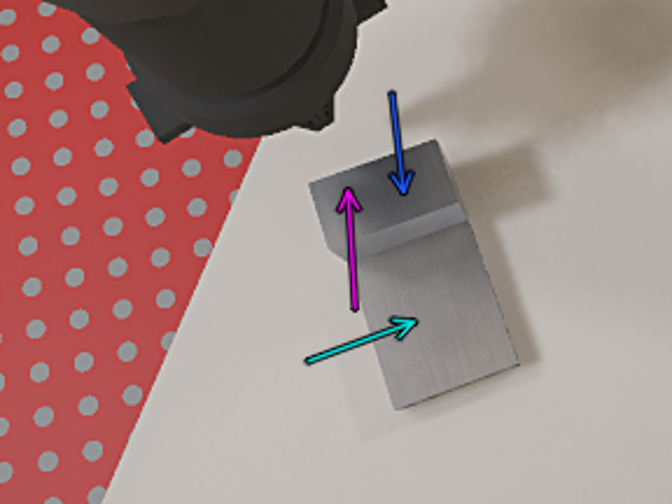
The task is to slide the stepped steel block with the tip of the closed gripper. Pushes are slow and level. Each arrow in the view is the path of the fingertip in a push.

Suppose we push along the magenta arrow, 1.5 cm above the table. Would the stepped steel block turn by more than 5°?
Yes
